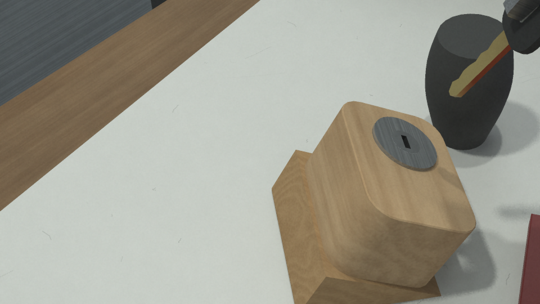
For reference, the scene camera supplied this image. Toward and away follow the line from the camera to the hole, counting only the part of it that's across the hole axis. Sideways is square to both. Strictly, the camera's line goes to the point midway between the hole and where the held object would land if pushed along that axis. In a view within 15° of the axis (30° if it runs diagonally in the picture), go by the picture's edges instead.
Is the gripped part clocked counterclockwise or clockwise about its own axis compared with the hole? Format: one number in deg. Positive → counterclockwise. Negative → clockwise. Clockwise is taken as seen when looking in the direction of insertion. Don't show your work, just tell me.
0

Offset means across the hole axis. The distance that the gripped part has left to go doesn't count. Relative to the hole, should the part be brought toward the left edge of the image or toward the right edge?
It should be brought toward the left edge.

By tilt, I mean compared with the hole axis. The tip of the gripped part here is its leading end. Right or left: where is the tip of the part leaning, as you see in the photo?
left

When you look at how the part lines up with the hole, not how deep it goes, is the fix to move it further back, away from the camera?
Yes

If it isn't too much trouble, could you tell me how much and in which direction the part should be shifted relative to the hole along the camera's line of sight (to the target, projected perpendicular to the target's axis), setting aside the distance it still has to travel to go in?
5 mm away from the camera

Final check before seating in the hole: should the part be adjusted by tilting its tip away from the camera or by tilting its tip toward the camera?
It should be adjusted by tilting its tip 4° toward the camera.

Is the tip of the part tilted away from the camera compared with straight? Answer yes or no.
yes
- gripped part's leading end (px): [451, 94]
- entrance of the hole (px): [405, 141]
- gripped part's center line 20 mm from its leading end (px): [485, 61]
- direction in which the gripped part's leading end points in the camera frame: [-0.49, 0.57, 0.66]
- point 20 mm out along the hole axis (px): [430, 107]
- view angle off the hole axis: 59 deg
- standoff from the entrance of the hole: 33 mm
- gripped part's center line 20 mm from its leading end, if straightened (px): [480, 55]
